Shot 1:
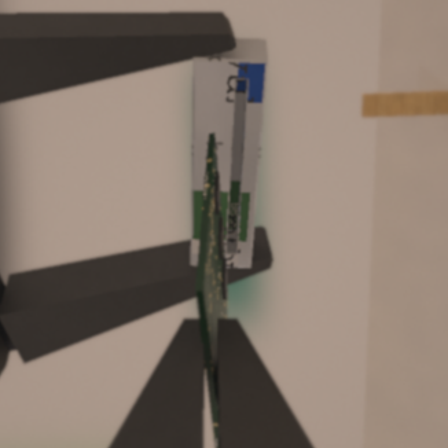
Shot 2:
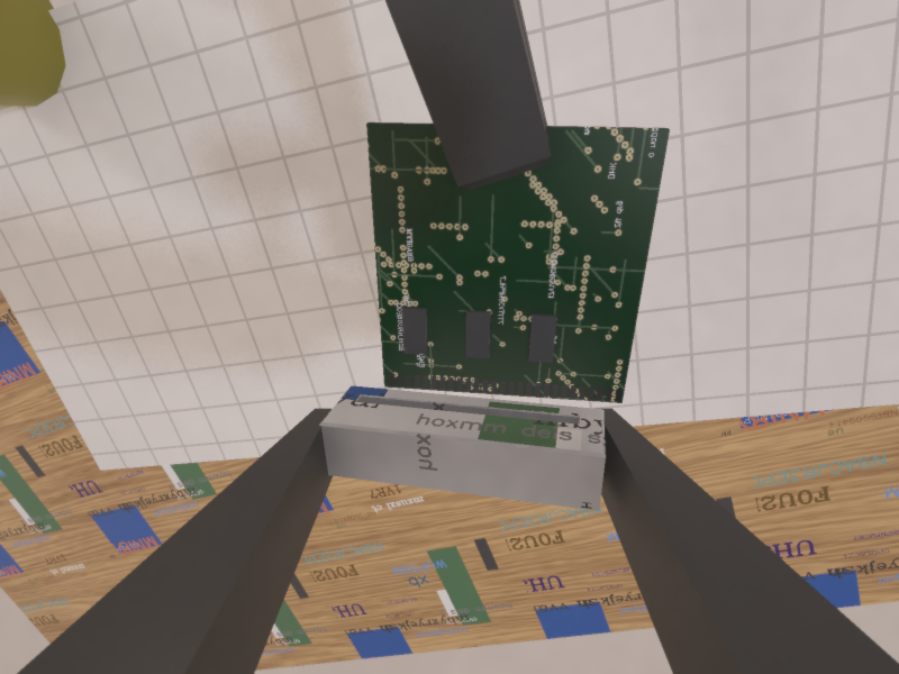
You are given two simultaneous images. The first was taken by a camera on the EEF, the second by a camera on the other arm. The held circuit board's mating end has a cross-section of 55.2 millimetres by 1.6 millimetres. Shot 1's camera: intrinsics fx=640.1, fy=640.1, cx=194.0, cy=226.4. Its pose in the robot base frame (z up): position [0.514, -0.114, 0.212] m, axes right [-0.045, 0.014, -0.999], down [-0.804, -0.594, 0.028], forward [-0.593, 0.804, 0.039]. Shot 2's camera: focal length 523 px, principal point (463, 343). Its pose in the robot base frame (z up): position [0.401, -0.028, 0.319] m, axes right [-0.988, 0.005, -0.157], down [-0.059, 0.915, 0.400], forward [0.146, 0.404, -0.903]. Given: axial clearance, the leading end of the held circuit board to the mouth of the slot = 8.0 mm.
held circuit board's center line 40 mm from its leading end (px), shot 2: (509, 222)
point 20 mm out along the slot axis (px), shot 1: (235, 215)
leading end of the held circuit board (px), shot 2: (500, 393)
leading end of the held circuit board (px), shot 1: (219, 219)
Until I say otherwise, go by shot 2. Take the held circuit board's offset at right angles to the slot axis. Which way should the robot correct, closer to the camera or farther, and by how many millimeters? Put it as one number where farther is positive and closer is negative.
+6 mm
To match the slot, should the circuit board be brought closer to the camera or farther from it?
Farther
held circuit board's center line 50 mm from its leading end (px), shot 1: (212, 356)
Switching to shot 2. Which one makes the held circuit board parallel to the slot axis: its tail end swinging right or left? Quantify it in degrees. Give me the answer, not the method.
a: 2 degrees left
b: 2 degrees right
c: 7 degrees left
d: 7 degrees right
a
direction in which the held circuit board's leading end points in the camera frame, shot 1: [0.06, -0.61, 0.79]
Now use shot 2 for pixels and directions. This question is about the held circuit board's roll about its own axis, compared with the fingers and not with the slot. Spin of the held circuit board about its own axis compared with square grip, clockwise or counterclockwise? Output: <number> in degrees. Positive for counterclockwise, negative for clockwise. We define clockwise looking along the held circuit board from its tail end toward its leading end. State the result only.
4
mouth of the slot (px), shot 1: (236, 174)
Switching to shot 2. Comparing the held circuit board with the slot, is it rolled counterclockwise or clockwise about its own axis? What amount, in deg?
counterclockwise, 6 degrees
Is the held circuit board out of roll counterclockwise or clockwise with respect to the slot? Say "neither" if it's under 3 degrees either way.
counterclockwise
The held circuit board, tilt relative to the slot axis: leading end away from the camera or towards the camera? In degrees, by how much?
away, 1 degree
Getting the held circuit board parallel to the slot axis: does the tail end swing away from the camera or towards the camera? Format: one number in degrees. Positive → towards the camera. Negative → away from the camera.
-1
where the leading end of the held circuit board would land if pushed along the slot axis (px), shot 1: (220, 203)
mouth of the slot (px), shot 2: (464, 408)
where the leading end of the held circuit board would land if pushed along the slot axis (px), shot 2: (500, 421)
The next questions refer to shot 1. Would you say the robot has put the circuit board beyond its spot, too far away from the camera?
Yes
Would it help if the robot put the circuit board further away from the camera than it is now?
No
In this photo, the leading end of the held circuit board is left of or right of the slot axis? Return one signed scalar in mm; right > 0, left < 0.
-4
